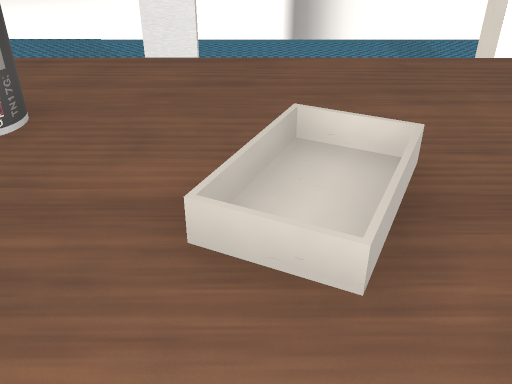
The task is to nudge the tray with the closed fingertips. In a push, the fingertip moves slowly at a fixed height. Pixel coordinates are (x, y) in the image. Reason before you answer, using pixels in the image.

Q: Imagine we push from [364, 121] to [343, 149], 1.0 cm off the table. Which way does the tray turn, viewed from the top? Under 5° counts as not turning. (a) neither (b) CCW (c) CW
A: Center of mass: [319, 183]
The line of the push goes through the center of mass.
That leaves almost no lever to turn it.
Answer: a
